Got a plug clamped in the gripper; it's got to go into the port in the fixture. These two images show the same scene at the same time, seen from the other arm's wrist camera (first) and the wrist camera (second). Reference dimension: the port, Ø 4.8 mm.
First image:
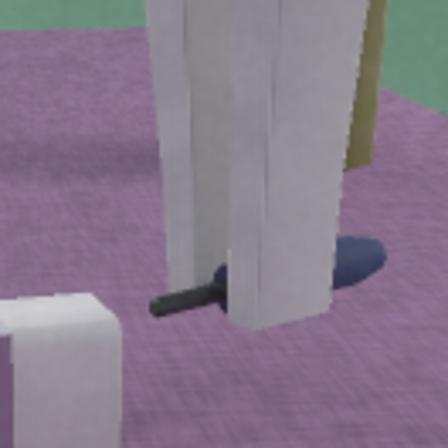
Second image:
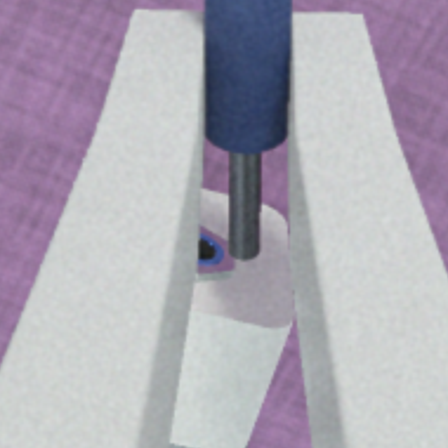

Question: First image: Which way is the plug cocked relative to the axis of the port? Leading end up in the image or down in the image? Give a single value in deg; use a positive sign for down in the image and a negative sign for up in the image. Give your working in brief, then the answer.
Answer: Leading end at (153,308)
50 mm back along its center line: (352,260)
If it were straight, that would be at (393,286)
The difference has a component of 31.4 px up in the image
At about 5.04 px/mm, that's 31.4 / 5.04 = 6.2 mm
Its rear end leans asin(6.2 / 50) = 7° that way, so its leading end points down in the image
Final answer: 7

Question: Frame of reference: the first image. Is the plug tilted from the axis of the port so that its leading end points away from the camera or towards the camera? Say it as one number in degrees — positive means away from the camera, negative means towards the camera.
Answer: -15

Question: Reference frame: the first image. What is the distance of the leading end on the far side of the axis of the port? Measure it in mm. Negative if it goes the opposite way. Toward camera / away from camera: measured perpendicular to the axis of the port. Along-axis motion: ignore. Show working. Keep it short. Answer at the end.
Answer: The first image: leading end at (153,308), port at (106,359)
The second image: leading end at (244,254), port at (198,248)
Let g be the gap along the axis, d the offset away from the first image's camera, and s the offset downward in the first image
s ≈ -8.7 mm
In the first image it looks 9.6 mm out along the axis: 0.96 g - 0.29 d - 0.01 s = 9.6
In the second image it looks 5.5 mm across the axis (right is positive): -0.99 d + 0.15 s = 5.5
Solving: g = 7.8 mm, d = -6.9 mm
Final answer: -6.9
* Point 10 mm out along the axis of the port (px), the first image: (155,354)
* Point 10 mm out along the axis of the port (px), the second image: (220,185)
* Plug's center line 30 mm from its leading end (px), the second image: (247,42)
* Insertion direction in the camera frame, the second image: [-0.29, 0.90, 0.33]
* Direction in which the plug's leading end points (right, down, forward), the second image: [-0.01, 0.92, 0.38]
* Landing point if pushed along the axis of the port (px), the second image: (225,305)
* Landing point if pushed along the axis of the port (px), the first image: (113,312)

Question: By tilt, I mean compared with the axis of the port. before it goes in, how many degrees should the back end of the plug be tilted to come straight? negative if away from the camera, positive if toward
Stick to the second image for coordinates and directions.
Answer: -5°
